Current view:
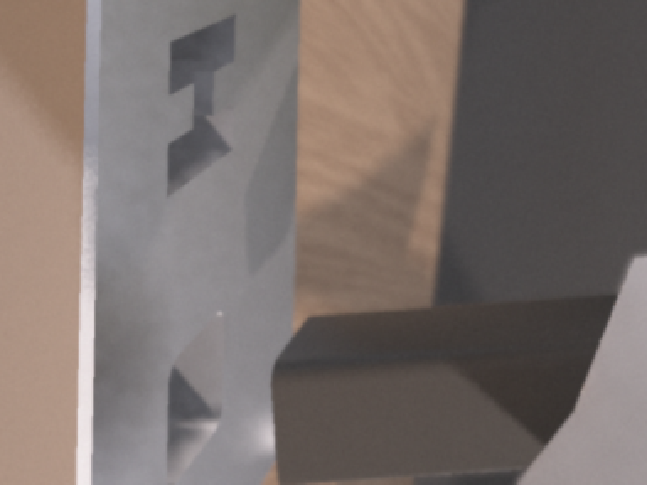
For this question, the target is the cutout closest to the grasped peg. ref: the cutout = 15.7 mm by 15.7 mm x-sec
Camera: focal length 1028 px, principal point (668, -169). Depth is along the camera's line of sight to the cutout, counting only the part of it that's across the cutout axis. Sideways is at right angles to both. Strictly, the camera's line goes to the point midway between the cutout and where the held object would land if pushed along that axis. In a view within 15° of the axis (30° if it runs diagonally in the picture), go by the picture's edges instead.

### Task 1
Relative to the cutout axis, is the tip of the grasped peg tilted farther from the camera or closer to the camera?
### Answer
farther

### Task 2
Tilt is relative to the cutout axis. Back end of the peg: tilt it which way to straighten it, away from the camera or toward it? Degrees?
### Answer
Away from the camera, 3°

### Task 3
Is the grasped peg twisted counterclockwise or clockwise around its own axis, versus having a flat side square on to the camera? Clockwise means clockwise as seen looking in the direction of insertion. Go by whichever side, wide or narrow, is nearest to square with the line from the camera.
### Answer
counterclockwise

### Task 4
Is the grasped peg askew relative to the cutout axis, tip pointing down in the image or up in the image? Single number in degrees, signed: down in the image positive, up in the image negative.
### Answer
4

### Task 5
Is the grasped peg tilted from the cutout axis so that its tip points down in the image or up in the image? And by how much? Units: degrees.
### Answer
down, 4 degrees
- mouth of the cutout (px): (197, 395)
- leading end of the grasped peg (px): (297, 396)
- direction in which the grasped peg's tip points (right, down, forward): [-1.00, 0.07, 0.00]
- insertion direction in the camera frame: [-1.00, -0.02, 0.00]
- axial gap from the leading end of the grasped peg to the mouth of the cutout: 12.7 mm
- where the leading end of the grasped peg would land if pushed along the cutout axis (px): (197, 394)
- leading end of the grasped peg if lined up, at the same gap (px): (297, 397)
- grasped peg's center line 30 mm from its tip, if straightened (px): (532, 401)
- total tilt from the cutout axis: 5 degrees
